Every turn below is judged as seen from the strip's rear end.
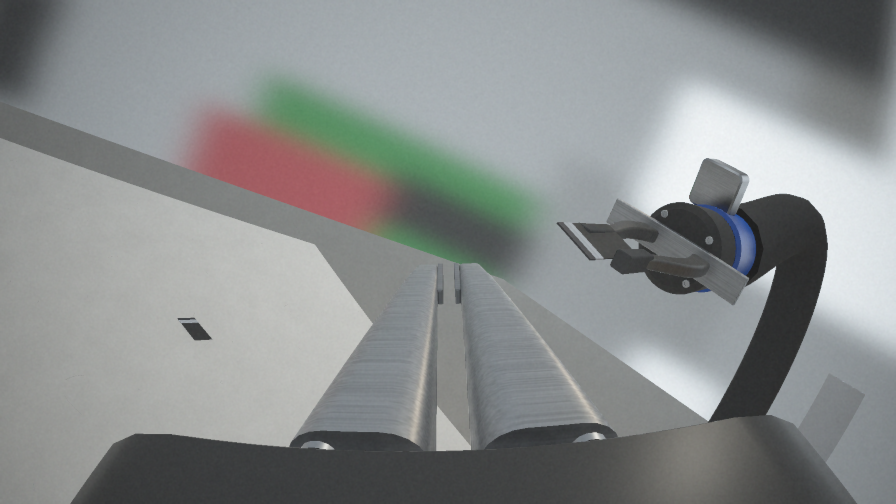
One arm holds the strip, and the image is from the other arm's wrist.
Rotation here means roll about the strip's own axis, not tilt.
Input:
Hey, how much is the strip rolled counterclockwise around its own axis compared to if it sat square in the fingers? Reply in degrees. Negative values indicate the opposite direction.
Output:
+13

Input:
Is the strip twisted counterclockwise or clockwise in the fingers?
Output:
counterclockwise
